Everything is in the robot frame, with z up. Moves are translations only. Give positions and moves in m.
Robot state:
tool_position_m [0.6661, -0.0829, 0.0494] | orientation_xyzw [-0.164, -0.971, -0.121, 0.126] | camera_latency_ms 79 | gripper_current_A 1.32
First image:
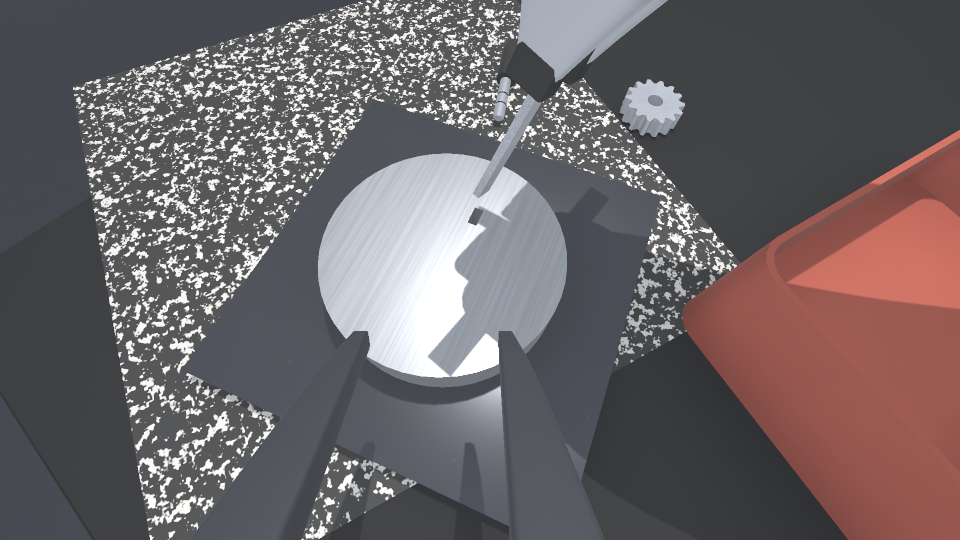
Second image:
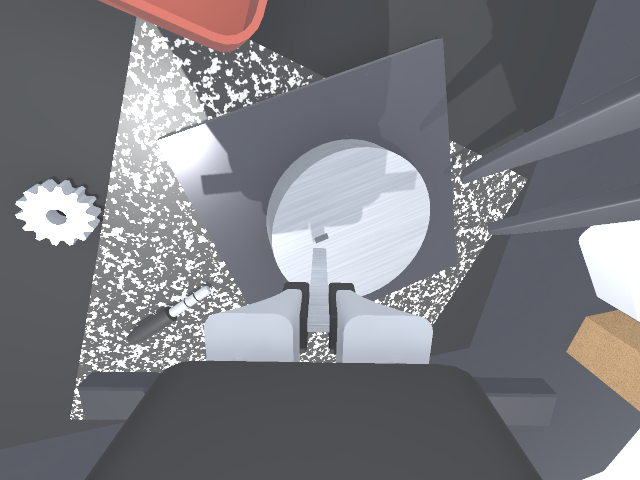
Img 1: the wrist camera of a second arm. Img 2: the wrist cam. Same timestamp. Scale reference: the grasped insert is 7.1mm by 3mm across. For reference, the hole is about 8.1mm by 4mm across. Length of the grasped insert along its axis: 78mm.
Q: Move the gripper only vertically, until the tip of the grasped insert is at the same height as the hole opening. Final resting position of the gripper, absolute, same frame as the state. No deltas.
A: [0.6661, -0.0829, 0.0379]

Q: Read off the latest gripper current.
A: 1.32 A
